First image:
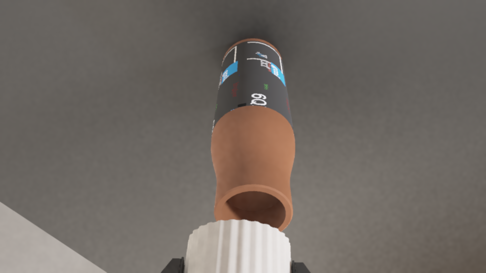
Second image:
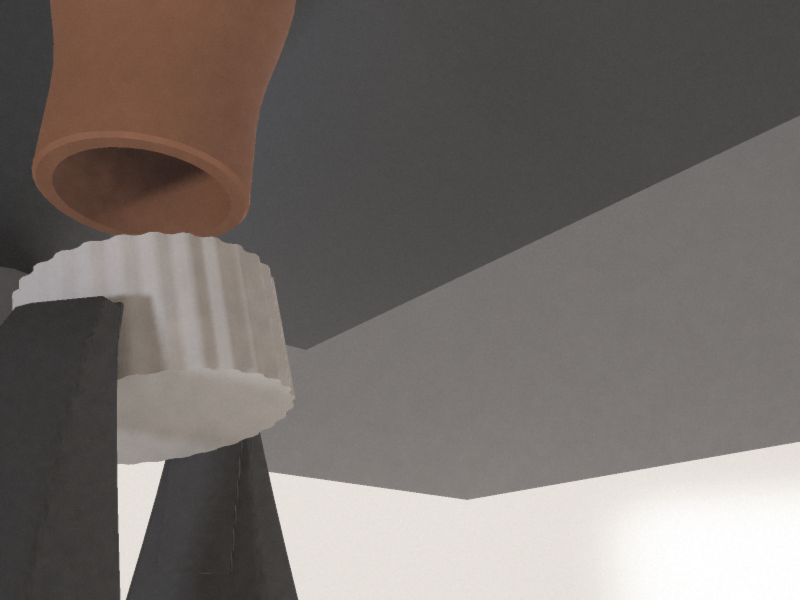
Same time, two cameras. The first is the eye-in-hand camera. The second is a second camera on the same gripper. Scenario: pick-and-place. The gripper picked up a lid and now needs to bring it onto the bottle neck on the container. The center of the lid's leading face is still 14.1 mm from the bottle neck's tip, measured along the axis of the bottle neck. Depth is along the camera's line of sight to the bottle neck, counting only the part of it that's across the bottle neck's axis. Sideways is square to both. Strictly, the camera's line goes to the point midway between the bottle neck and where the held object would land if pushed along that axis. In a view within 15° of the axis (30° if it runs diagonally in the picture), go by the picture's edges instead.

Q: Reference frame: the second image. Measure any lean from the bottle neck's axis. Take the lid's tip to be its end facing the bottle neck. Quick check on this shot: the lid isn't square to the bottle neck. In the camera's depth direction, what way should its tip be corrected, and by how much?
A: Toward the camera, 6°

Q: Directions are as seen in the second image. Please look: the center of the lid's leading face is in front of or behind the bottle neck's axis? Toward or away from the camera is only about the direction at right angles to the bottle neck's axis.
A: behind

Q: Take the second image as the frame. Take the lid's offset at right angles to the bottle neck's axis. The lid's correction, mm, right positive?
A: -2.9 mm

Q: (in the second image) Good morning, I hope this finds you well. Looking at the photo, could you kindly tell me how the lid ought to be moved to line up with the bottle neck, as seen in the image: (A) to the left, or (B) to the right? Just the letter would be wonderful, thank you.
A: A
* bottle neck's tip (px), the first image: [253, 214]
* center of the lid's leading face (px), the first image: [239, 244]
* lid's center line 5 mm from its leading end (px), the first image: [238, 258]
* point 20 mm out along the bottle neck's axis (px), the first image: [253, 258]
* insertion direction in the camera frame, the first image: [0.02, -0.58, 0.82]
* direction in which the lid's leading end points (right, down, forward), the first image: [0.04, -0.75, 0.66]
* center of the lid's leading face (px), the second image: [150, 299]
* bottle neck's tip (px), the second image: [144, 196]
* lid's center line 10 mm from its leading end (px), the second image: [156, 363]
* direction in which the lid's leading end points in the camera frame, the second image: [-0.23, -0.88, 0.42]
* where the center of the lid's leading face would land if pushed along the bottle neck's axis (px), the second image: [162, 213]
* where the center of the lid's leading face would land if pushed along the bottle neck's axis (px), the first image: [240, 214]
